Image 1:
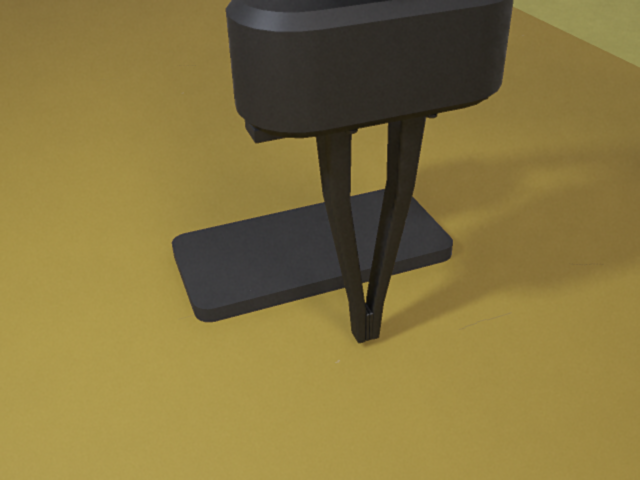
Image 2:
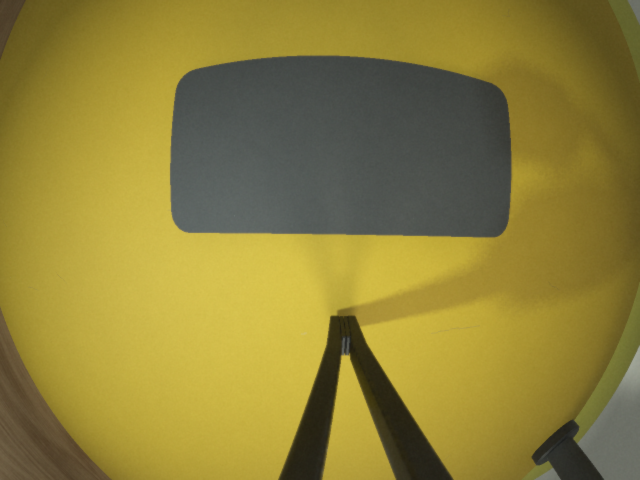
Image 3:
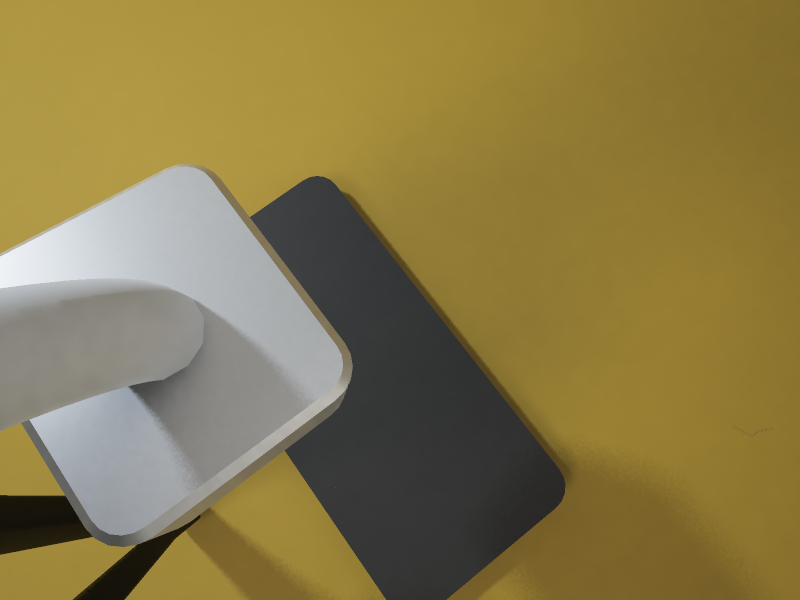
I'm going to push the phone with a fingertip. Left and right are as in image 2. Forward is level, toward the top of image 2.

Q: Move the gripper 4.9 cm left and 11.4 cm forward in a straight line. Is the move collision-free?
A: No.
